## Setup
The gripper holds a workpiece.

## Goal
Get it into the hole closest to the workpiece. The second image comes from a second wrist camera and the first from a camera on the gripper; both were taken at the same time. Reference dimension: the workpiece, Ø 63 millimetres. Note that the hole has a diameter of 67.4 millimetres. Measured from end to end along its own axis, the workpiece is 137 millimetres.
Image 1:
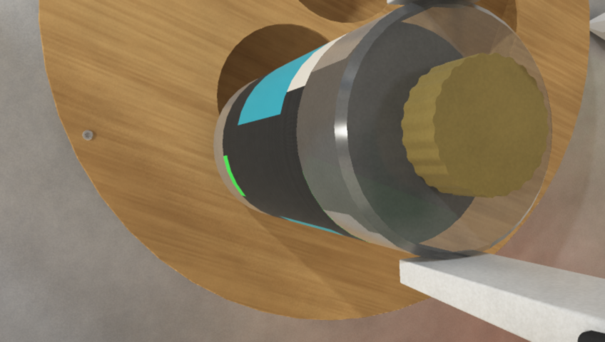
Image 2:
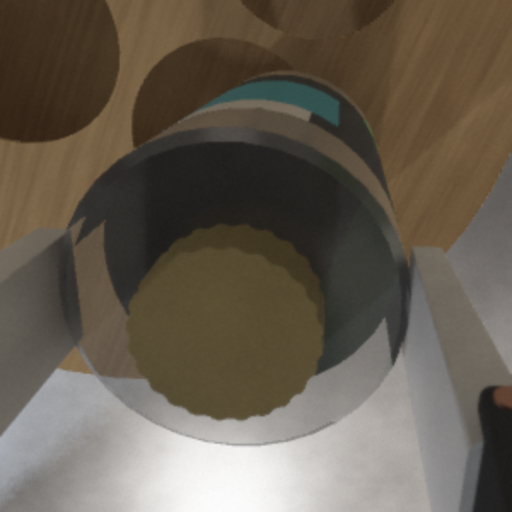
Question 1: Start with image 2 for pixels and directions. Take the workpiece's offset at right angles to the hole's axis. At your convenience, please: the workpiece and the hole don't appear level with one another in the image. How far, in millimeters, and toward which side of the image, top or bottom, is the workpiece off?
Toward the bottom, 8 mm
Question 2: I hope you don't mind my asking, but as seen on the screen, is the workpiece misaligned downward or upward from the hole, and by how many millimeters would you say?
Downward, 8 mm
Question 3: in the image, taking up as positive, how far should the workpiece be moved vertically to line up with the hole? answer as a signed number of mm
+8 mm
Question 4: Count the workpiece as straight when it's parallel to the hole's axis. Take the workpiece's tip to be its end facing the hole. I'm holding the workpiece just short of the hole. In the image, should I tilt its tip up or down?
Up
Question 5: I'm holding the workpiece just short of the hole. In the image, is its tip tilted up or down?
Down
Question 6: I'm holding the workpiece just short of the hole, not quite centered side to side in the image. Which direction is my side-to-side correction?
Leftward.
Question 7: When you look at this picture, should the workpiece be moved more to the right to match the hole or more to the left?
left
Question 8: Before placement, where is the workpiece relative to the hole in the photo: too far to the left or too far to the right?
It's too far to the right.
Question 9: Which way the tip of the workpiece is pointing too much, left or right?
It points too much to the right.
